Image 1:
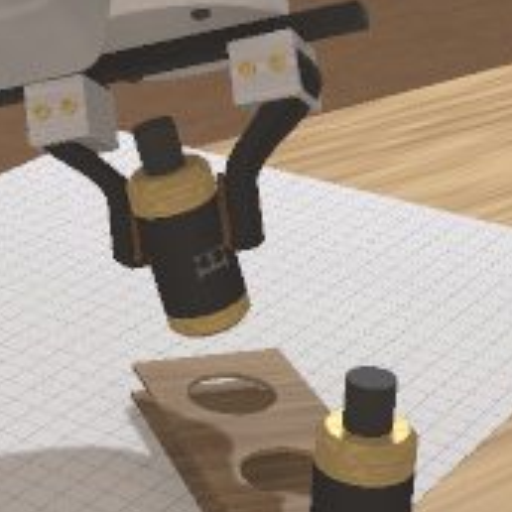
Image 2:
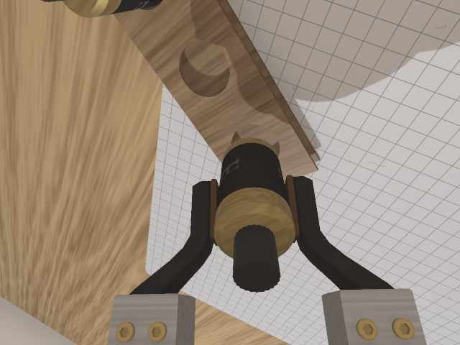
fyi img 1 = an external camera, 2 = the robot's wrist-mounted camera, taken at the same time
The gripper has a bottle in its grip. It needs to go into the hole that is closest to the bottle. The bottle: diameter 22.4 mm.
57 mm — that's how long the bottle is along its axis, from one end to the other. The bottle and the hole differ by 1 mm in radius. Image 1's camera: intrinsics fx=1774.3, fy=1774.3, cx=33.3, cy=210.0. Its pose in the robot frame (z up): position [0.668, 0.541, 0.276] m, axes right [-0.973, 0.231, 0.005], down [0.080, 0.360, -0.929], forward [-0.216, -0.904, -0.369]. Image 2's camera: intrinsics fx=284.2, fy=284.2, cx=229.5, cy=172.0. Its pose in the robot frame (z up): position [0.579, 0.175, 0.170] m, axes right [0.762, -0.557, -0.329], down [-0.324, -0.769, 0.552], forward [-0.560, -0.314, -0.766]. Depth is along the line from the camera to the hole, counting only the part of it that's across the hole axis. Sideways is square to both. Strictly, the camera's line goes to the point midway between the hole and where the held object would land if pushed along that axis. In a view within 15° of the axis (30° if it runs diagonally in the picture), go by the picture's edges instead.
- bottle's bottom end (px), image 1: (211, 321)
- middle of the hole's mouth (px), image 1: (231, 393)
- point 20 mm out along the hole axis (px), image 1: (235, 327)
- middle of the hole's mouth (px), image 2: (255, 147)
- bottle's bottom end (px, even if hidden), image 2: (250, 160)
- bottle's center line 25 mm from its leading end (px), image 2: (252, 197)
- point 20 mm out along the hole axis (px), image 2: (243, 169)
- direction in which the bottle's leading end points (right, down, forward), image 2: [0.04, -0.51, 0.86]
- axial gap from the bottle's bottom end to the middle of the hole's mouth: 24 mm
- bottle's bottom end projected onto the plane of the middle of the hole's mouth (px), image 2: (264, 133)
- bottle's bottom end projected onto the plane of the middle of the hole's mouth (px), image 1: (207, 403)
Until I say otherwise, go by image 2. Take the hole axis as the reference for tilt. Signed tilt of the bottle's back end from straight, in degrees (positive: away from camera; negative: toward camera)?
-11°
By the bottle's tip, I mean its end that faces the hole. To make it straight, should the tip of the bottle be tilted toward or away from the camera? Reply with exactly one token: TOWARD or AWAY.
TOWARD
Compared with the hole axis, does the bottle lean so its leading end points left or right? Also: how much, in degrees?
14° left
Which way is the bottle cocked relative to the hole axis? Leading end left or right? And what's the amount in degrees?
14° left
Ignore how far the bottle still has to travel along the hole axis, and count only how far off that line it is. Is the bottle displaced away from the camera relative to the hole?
No
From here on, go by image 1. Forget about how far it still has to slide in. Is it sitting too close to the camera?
Yes
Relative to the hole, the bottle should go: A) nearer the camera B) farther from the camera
B
